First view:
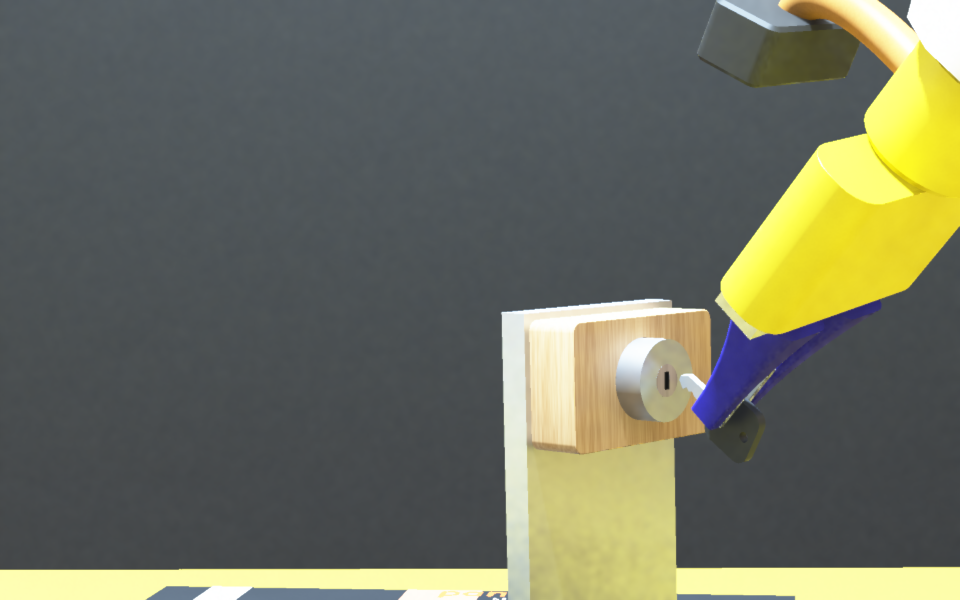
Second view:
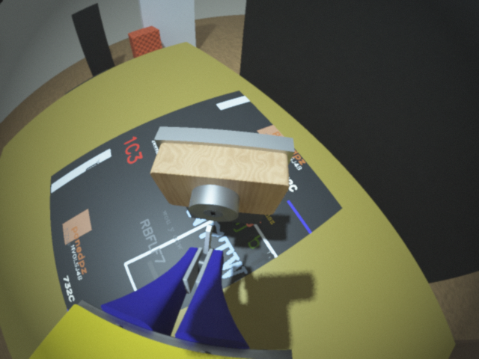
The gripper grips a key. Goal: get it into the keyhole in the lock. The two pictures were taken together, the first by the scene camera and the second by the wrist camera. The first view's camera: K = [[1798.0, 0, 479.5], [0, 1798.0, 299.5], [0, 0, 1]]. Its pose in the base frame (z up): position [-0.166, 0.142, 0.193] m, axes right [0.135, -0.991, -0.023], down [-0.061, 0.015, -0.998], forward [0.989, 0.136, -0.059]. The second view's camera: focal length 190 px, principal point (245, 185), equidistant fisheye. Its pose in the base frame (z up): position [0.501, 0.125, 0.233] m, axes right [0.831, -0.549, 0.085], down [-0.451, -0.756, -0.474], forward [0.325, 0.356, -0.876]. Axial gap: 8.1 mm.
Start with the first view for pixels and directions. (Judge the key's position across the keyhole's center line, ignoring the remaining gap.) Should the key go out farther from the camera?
Yes
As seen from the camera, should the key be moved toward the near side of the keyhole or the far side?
far
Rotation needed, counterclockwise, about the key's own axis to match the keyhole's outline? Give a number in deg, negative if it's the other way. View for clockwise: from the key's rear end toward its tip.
-7.8
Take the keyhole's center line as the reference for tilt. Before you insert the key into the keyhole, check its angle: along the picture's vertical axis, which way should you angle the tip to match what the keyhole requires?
Down
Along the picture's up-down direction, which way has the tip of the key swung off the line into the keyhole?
Upward
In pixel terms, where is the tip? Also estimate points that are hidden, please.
(682, 376)
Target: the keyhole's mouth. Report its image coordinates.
(666, 380)
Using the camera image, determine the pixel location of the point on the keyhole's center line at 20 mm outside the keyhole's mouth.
(709, 383)
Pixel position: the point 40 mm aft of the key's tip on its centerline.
(753, 442)
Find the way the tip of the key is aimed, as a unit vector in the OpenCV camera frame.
[-0.58, -0.57, 0.59]
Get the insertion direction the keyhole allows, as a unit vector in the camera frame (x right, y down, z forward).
[-0.71, -0.02, 0.71]
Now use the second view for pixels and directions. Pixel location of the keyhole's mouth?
(213, 213)
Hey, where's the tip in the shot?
(209, 225)
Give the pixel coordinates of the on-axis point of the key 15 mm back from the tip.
(207, 247)
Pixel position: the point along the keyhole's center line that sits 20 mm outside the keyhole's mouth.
(209, 245)
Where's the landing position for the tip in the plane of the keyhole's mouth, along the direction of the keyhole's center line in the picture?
(211, 212)
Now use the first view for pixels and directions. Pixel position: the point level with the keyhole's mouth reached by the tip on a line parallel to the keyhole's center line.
(665, 375)
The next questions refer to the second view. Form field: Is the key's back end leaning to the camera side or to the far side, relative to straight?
The back end leans 33.2° to the far side.
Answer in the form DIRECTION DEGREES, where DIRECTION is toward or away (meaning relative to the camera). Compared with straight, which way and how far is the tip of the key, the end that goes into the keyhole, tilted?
toward 33.2
